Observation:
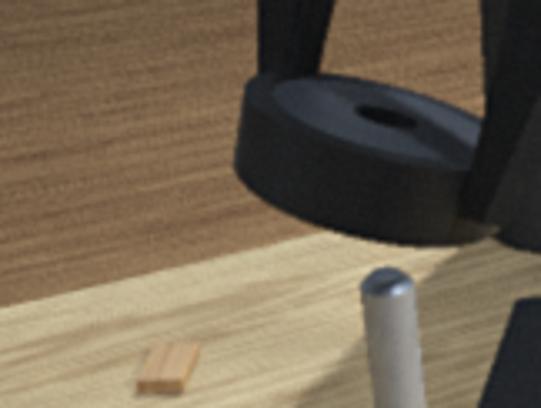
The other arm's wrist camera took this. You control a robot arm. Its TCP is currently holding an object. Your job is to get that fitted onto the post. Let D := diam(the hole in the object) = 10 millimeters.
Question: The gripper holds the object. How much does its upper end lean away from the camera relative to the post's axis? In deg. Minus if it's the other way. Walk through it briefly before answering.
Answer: If it were straight, the object would be seen about 67° from end-on
It's seen about 71° from end-on
Its upper end leans 71 - 67 = 4° away from the camera, so its bottom points towards the camera
=> 4
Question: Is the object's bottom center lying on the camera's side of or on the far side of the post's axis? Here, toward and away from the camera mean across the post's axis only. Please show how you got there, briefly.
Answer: Bottom at (369, 193), post at (385, 274)
Gap along the axis ≈ 16.4 mm
Pushed straight on, it lands at (379, 285)
Its miss has a component of 10.7 px towards the camera
Scale that way ≈ 2.81 px/mm
Offset = 10.7 / 2.81 = 3.8 mm
=> camera's side
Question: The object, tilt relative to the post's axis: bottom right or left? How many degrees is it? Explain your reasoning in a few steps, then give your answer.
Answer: Bottom at (369, 193)
10 mm back along its center line: (382, 133)
If it were straight, that would be at (363, 133)
The difference has a component of 19.5 px right
At about 6.6 px/mm, that's 19.5 / 6.6 = 3.0 mm
Its upper end leans asin(3.0 / 10) = 17° that way, so its bottom points left
=> 17 deg left
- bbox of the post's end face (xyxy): [368, 266, 402, 282]
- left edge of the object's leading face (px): (232, 166)
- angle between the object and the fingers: 12 deg
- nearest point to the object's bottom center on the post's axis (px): (375, 183)
